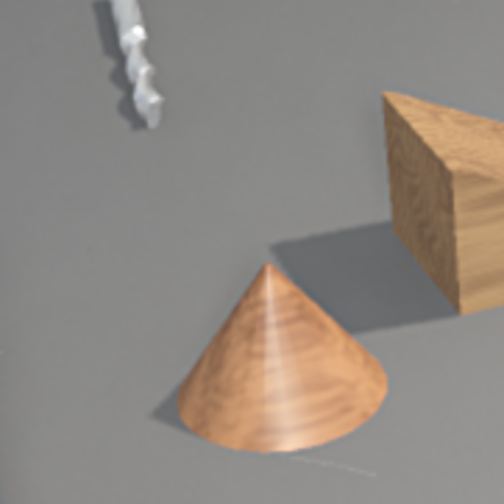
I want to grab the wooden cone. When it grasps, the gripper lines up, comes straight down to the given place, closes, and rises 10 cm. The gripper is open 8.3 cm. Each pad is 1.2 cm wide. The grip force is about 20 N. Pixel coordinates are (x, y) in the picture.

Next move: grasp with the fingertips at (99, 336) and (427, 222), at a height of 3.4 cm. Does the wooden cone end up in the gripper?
No
